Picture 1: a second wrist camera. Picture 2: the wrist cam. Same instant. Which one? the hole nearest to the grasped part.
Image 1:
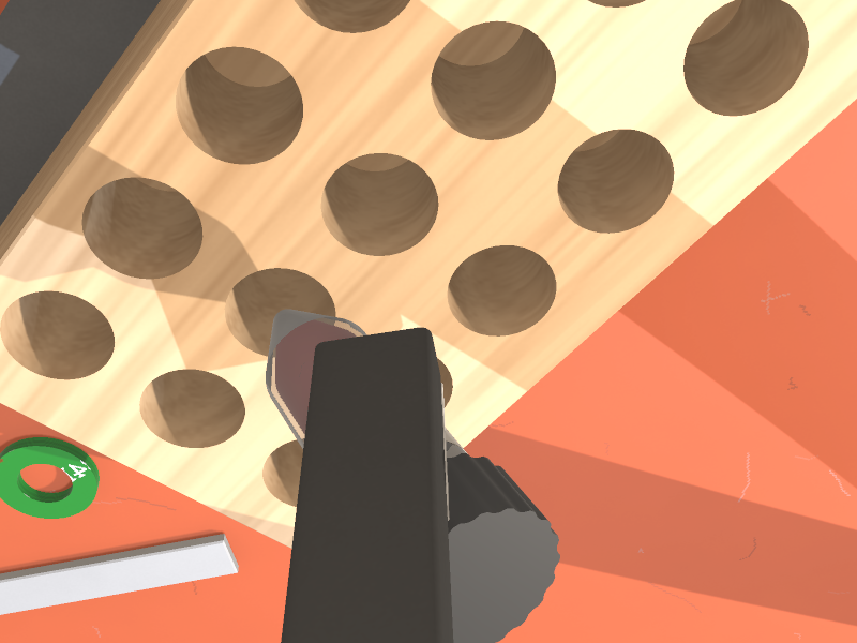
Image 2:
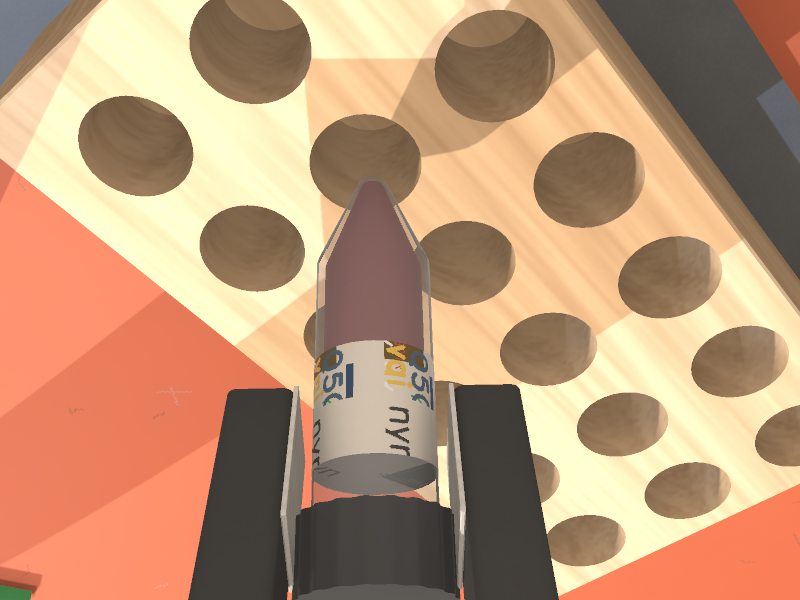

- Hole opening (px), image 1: (280, 314)
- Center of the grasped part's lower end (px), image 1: (285, 320)
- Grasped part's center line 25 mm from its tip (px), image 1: (329, 381)
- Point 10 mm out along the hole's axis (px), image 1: (278, 342)
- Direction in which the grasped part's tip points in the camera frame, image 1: [-0.44, -0.46, 0.77]
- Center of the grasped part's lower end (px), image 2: (372, 184)
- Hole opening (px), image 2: (365, 165)
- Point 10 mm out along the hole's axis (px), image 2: (364, 190)
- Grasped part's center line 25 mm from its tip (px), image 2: (373, 289)
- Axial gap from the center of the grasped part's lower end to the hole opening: 0.0049 m
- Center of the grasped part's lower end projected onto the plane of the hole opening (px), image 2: (373, 172)
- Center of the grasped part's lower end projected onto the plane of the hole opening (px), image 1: (286, 307)

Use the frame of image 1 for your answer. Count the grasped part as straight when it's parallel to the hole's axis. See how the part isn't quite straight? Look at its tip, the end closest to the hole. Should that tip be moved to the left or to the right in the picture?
Right

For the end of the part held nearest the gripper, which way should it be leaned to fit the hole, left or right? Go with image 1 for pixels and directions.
left

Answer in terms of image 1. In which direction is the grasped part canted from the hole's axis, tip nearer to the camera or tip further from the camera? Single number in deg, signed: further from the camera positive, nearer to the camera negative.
+8.3

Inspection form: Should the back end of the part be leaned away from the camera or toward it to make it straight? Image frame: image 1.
The back end should be leaned 8.3° away from the camera.

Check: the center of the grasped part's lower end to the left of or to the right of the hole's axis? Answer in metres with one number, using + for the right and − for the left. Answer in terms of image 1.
+0.0012

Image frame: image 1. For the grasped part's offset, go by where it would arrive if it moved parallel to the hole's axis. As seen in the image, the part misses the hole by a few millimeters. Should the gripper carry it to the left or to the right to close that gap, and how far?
To the left, 1.2 mm

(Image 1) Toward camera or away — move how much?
2.0 mm away from the camera.
